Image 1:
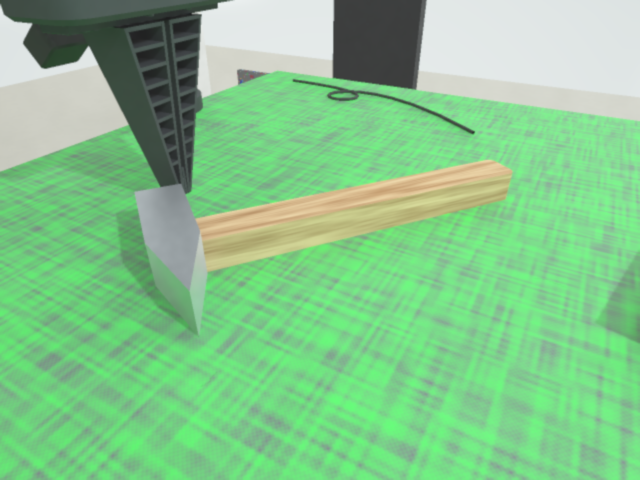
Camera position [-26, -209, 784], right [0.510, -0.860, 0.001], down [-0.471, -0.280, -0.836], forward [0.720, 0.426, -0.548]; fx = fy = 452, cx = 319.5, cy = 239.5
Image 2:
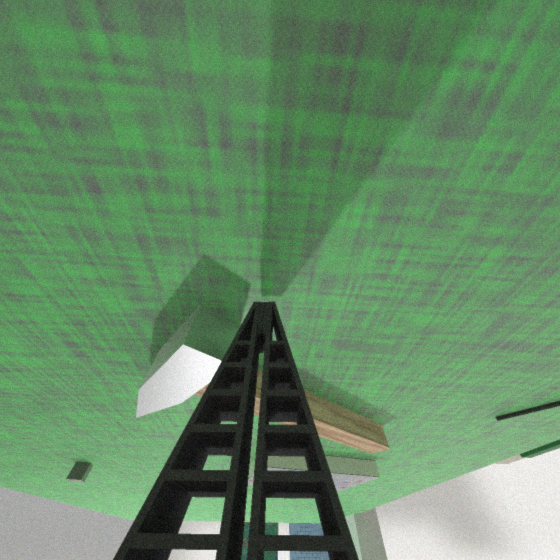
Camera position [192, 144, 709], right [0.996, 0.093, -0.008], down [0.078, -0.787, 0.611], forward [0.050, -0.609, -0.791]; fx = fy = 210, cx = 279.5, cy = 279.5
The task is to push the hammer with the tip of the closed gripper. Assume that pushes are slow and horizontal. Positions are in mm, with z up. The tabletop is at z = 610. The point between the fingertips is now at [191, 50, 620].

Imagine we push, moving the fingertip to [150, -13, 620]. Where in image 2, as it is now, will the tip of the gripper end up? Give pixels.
[208, 364]

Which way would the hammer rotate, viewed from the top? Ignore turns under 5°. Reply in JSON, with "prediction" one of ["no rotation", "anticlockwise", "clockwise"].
{"prediction": "no rotation"}

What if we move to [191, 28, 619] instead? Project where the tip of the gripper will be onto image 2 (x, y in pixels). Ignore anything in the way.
[263, 333]

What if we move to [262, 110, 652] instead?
[482, 270]

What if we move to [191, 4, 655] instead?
[257, 406]

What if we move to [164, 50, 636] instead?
[214, 329]
